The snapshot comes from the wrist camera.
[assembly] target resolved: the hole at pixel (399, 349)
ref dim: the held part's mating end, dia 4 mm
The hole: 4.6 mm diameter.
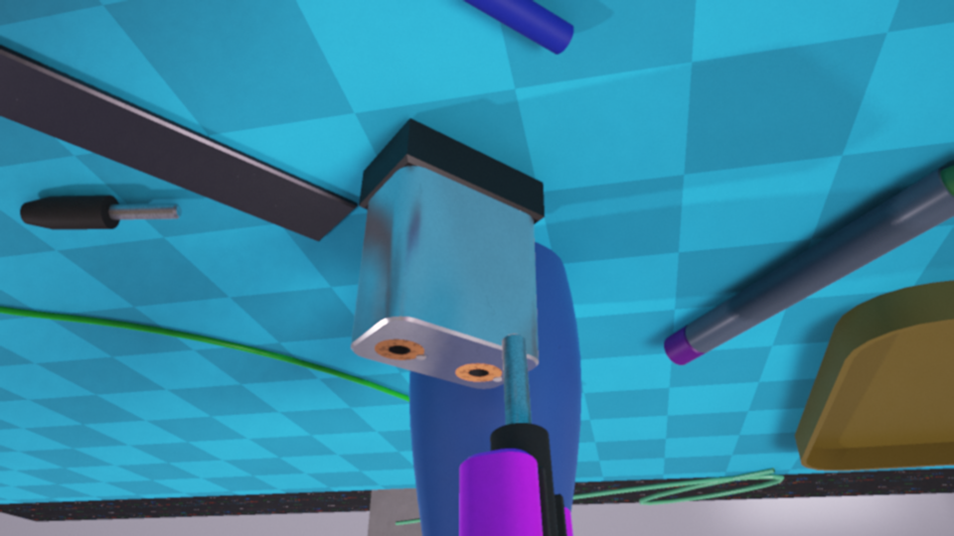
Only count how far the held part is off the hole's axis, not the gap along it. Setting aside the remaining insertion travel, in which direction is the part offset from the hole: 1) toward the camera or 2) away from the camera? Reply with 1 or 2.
1

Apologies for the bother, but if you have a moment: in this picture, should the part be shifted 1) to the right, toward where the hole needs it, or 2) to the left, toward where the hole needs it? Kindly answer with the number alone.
2

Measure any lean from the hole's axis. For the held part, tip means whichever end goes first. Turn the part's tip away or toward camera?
toward

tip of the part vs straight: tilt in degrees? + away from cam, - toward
+10°
